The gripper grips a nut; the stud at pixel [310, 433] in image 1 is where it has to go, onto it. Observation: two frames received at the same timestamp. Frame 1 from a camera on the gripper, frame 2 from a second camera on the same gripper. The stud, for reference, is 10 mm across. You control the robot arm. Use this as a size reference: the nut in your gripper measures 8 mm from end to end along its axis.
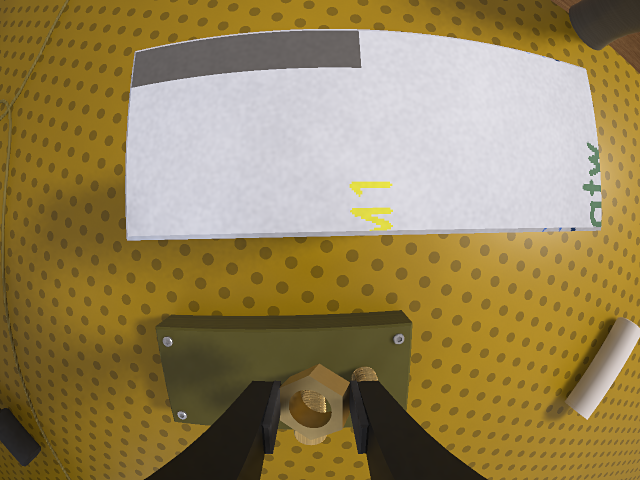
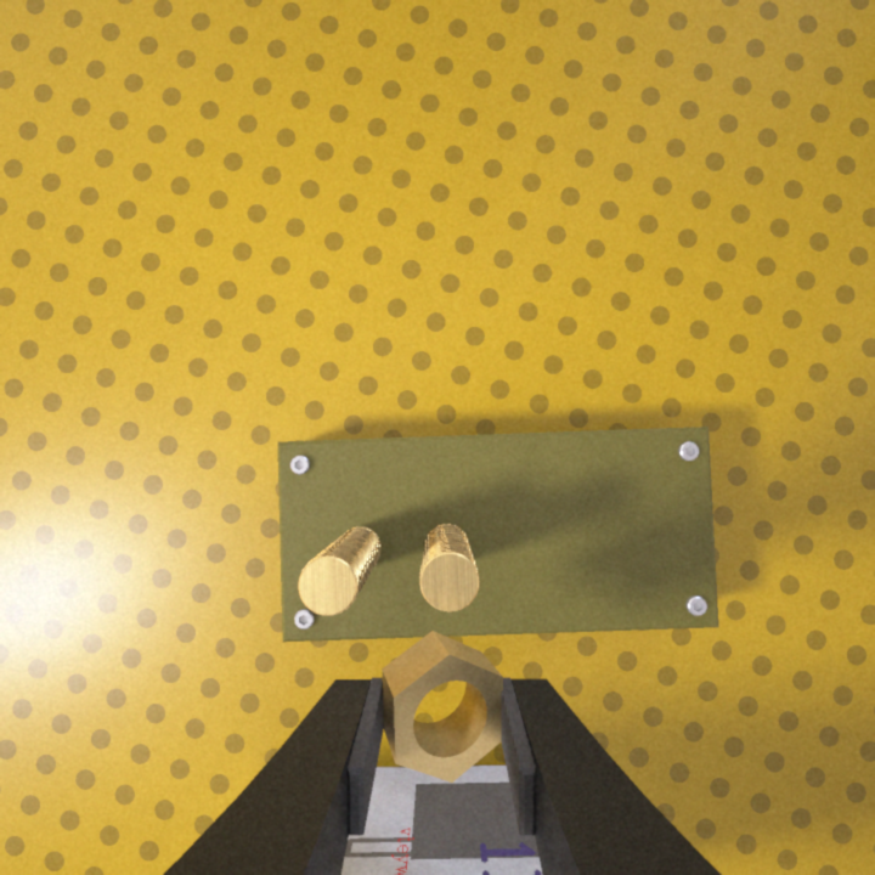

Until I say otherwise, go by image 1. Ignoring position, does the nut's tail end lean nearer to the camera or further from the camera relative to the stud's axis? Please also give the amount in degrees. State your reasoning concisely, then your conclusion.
Leading end at (320, 394)
10 mm back along its center line: (307, 412)
If it were straight, that would be at (320, 416)
The difference has a component of 2.5 px nearer to the camera
At about 3.34 px/mm, that's 2.5 / 3.34 = 0.7 mm
Its tail end leans asin(0.7 / 10) = 4° that way, so its leading end points further from the camera
Final answer: 4° nearer

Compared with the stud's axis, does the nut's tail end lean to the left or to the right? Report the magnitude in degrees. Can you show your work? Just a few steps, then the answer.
Leading end at (320, 394)
10 mm back along its center line: (307, 412)
If it were straight, that would be at (320, 416)
The difference has a component of 12.9 px to the left
At about 4.26 px/mm, that's 12.9 / 4.26 = 3.0 mm
Its tail end leans asin(3.0 / 10) = 17° that way, so its leading end points to the right
Final answer: 17° left

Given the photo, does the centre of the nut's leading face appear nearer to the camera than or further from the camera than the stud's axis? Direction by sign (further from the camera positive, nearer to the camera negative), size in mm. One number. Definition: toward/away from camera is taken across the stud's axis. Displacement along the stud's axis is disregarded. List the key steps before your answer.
Image 1: leading end at (320, 394), stud at (310, 433)
Image 2: leading end at (433, 688), stud at (449, 582)
Let g be the gap along the axis, d the offset away from image 1's camera, and s the offset to the right in image 1
s ≈ 2.6 mm
In image 1 it looks -10.6 mm out along the axis: 0.62 g + 0.79 d - 0.02 s = -10.6
In image 2 it looks 15.6 mm out along the axis: 0.24 g - 0.97 d - 0.07 s = 15.6
Solving: g = 2.8 mm, d = -15.6 mm
Final answer: -15.6
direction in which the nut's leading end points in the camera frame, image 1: [0.31, 0.00, 0.95]
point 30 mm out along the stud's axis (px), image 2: (454, 653)
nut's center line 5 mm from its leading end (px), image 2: (443, 705)
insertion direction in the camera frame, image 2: [0.01, 0.03, 1.00]
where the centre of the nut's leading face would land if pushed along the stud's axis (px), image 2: (433, 680)
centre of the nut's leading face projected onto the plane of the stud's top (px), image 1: (320, 389)

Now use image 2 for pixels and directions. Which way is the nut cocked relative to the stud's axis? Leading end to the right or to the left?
left

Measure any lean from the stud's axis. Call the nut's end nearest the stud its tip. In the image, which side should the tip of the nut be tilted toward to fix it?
Right
